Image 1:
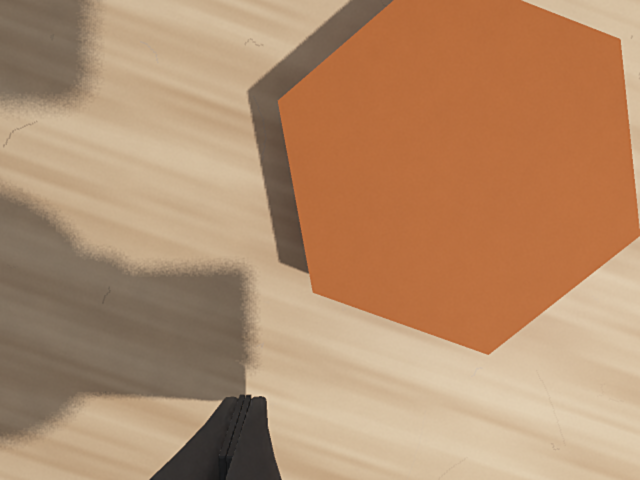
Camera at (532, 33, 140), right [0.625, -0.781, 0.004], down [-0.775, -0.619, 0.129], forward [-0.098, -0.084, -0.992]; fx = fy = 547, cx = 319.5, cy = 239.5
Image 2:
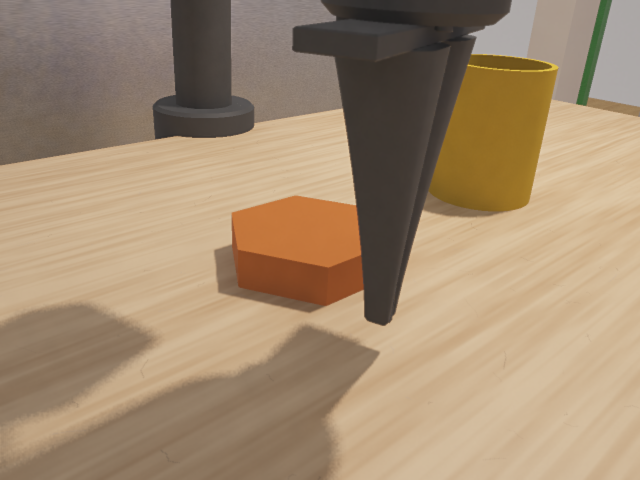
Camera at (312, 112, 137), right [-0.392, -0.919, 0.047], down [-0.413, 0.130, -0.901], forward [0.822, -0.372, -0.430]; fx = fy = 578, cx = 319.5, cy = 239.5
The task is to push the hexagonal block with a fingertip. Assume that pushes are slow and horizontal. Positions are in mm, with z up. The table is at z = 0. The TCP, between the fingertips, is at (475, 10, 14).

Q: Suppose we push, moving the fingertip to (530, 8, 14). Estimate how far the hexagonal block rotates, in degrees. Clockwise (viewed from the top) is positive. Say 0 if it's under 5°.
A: 0

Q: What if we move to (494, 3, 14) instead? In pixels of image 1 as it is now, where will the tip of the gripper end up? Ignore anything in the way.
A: (317, 374)

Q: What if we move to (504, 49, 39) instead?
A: (155, 235)

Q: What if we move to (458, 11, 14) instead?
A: (201, 463)

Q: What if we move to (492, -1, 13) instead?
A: (326, 386)

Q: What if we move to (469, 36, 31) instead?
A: (121, 397)
